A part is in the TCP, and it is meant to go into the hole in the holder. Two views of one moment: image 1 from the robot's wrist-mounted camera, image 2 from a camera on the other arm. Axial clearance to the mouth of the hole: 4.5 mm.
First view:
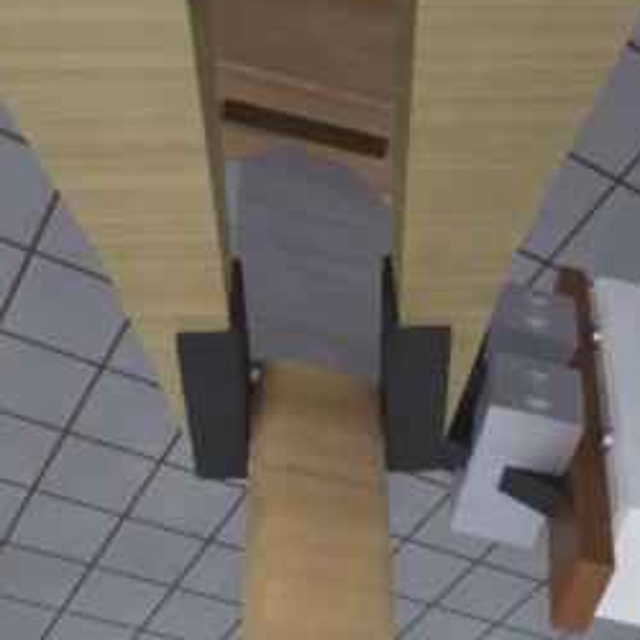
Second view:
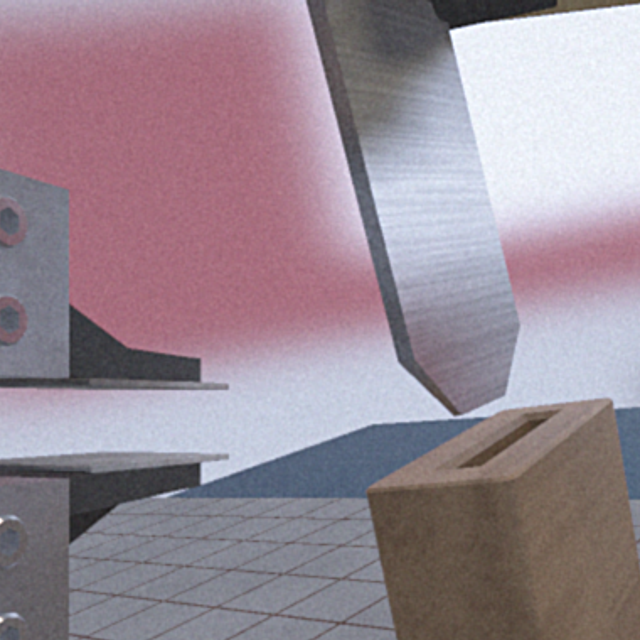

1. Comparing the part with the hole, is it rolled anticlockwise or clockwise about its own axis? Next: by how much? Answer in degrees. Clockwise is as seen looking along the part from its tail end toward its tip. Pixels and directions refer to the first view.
Clockwise, 6°

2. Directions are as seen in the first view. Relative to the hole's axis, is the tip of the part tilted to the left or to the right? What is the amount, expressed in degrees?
Right, 1°

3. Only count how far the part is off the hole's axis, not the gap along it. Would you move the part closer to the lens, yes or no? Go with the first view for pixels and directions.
Yes

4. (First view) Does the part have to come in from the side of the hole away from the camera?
Yes

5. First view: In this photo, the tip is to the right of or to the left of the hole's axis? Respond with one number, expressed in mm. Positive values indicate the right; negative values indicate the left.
+1

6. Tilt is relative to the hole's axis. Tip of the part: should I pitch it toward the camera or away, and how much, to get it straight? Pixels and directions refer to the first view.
Away, 4°

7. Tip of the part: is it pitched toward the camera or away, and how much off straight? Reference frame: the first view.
Toward, 4°

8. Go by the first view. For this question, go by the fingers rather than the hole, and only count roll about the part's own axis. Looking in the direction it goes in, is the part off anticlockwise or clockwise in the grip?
clockwise

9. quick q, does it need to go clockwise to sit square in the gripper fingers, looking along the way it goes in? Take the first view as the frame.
no
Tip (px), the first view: (316, 158)
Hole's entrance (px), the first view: (307, 133)
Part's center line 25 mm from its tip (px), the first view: (317, 260)
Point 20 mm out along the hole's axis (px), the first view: (309, 203)
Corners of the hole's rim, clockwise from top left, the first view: (225, 101), (391, 142), (383, 162), (220, 123)
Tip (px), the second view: (480, 405)
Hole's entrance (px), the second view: (505, 436)
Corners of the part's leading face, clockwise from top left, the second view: (454, 416), (498, 396), (505, 395), (462, 415)
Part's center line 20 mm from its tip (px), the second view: (441, 244)
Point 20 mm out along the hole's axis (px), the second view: (475, 276)
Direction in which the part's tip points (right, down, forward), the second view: [0.24, 0.96, 0.11]
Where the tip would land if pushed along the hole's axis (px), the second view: (487, 441)
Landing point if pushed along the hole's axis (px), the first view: (316, 143)

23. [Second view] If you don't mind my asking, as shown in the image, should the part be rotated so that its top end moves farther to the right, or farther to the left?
Its top end should move 3° farther to the right.
